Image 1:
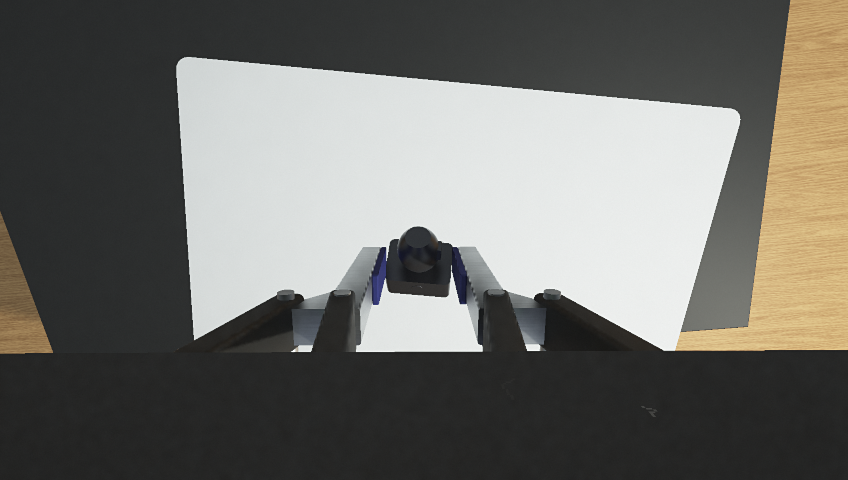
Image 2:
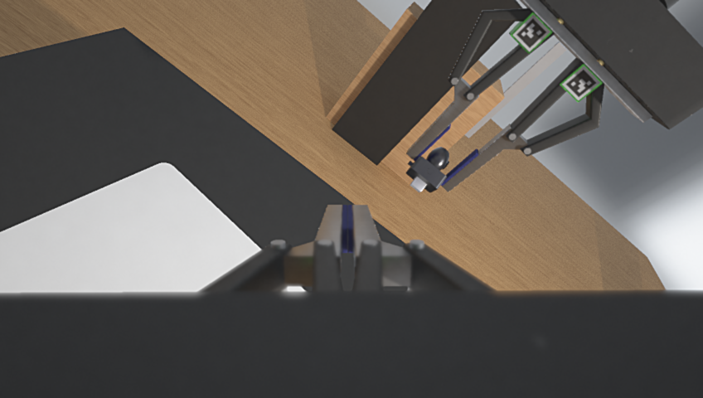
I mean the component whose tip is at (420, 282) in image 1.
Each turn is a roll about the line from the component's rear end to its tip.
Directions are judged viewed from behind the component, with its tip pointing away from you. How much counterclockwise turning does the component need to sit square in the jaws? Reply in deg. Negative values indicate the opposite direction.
6
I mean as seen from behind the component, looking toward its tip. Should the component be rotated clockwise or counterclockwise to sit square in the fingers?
counterclockwise
